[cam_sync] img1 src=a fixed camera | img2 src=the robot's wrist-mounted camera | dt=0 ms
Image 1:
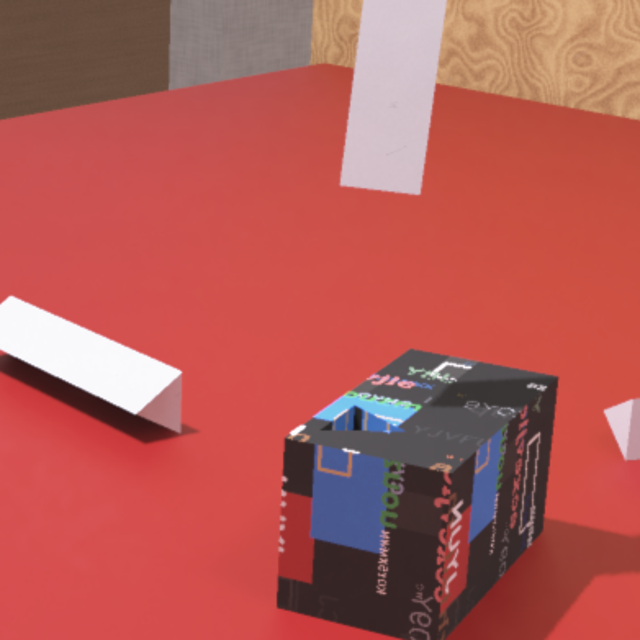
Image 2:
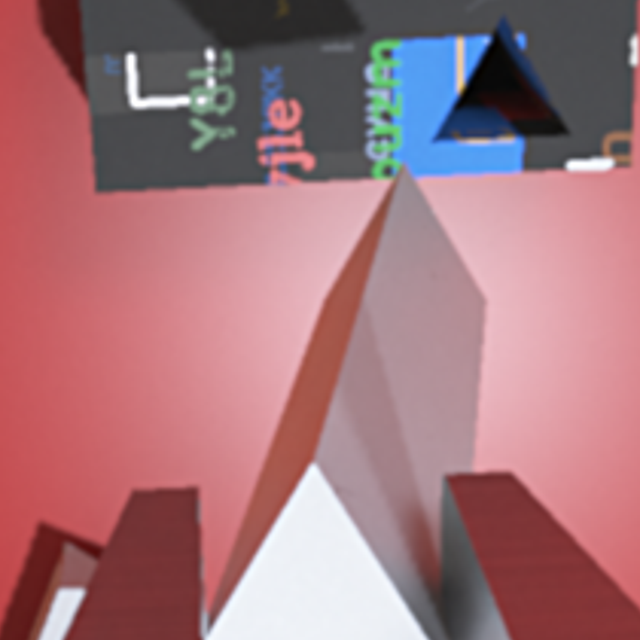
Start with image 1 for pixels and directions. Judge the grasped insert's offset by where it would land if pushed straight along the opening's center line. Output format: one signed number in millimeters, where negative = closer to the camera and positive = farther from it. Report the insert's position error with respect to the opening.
24
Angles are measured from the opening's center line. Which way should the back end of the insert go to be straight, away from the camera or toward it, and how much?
Toward the camera, 10.0 degrees.
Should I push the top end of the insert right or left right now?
Left
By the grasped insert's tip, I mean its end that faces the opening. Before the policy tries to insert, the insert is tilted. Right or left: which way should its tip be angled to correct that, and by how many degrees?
Right, 3.9 degrees
